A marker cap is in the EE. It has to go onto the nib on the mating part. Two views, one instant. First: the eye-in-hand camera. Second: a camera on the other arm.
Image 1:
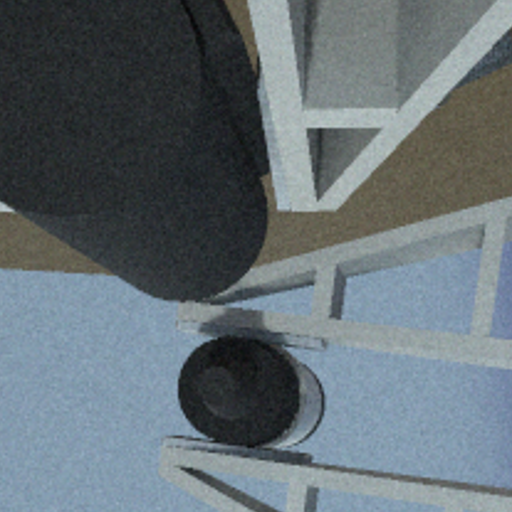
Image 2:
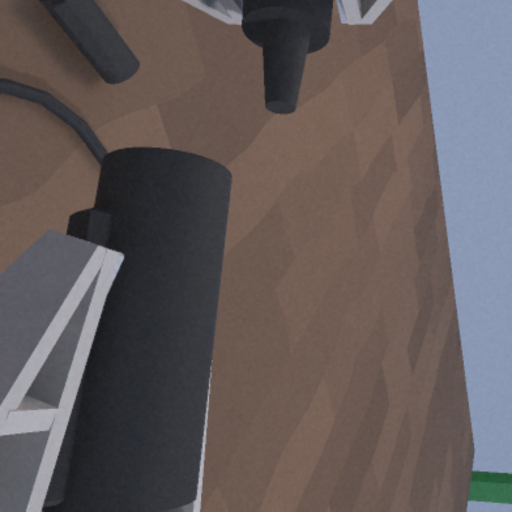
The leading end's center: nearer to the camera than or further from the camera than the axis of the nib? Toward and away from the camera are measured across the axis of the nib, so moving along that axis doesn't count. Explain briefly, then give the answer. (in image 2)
Leading end at (169, 168), nib at (280, 107)
Gap along the axis ≈ 6.9 mm
Pushed straight on, it lands at (176, 120)
Its miss has a component of 26.4 px further from the camera
Scale that way ≈ 3.07 px/mm
Offset = 26.4 / 3.07 = 8.6 mm
Answer: Further
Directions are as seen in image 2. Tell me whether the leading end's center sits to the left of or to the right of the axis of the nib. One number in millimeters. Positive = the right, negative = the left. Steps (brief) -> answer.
Leading end at (169, 168), nib at (280, 107)
Gap along the axis ≈ 6.9 mm
Pushed straight on, it lands at (176, 120)
Its miss has a component of 102.3 px to the left
Scale that way ≈ 8.0 px/mm
Offset = 102.3 / 8.0 = 12.8 mm
Answer: -12.8
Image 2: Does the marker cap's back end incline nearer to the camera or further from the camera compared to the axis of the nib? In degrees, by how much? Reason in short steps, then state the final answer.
If it were straight, the marker cap would be seen about 72° from end-on
It's seen about 72° from end-on
Its back end leans 72 - 72 = 0°
Answer: 0°
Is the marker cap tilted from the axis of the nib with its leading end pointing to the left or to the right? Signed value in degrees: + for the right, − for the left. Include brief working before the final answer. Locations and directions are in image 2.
Leading end at (169, 168)
30 mm back along its center line: (135, 410)
If it were straight, that would be at (137, 410)
The difference has a component of 2.9 px to the left
At about 9.35 px/mm, that's 2.9 / 9.35 = 0.3 mm
Its back end leans asin(0.3 / 30) = 1° that way, so its leading end points to the right
Answer: +1
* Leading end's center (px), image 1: (182, 215)
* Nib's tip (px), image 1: (216, 385)
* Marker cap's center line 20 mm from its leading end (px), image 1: (135, 161)
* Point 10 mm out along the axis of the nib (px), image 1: (200, 381)
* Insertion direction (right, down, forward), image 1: [0.01, -0.09, 1.00]
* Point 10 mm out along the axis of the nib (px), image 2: (274, 181)
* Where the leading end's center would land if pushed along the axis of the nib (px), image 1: (194, 228)
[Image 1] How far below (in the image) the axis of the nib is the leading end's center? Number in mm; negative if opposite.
-15.3
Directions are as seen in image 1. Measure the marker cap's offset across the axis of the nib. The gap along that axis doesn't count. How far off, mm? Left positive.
1.9 mm
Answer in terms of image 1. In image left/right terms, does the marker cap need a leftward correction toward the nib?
No
